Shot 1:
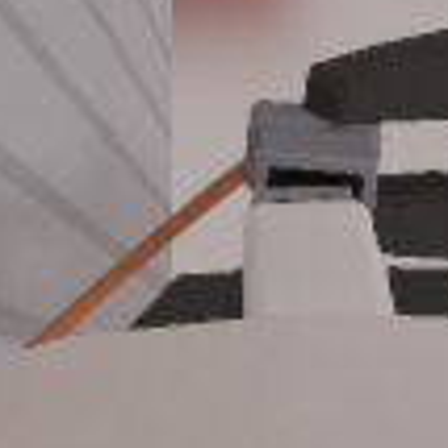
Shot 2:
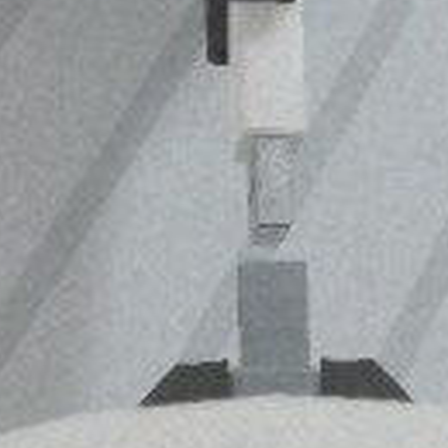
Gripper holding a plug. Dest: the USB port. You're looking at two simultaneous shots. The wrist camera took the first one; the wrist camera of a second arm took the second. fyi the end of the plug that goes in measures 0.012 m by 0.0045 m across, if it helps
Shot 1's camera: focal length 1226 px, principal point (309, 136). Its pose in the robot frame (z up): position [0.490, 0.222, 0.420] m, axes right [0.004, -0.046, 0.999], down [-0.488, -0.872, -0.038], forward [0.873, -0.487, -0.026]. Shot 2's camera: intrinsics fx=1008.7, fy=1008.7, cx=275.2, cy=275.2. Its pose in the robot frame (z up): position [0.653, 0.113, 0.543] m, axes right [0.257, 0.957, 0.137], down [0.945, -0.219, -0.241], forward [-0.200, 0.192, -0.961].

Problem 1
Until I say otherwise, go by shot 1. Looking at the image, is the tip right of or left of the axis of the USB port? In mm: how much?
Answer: left, 1.6 mm
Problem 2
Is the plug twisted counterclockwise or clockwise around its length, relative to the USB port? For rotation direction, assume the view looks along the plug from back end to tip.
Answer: counterclockwise
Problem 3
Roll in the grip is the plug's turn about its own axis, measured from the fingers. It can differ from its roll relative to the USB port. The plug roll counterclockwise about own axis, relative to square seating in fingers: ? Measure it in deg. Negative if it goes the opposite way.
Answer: 0
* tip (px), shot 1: (302, 203)
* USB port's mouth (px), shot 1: (314, 189)
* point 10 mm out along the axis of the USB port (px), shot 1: (316, 214)
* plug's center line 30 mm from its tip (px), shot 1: (314, 297)
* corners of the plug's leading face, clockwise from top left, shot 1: (254, 188), (350, 184), (350, 218), (256, 221)
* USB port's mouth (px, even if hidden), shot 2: (272, 273)
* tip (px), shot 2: (269, 237)
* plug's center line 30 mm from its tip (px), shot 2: (264, 24)
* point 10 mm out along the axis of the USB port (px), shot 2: (271, 199)
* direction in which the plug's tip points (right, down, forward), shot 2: [0.02, 0.98, -0.18]
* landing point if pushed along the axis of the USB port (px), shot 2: (270, 276)
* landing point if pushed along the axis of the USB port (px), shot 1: (302, 190)
